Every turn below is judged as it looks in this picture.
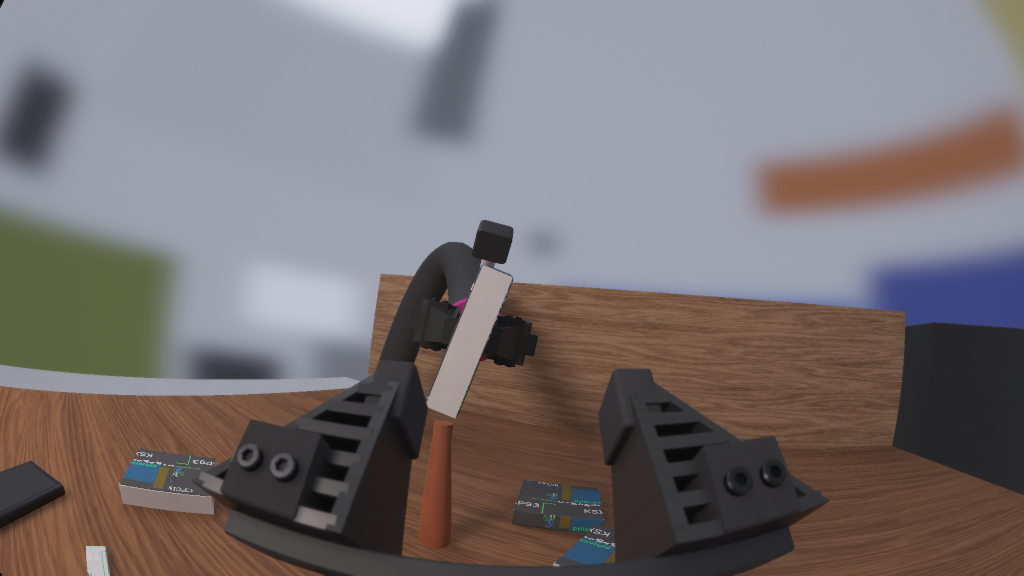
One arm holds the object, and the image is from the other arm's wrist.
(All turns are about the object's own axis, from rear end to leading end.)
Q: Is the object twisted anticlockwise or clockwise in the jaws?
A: clockwise
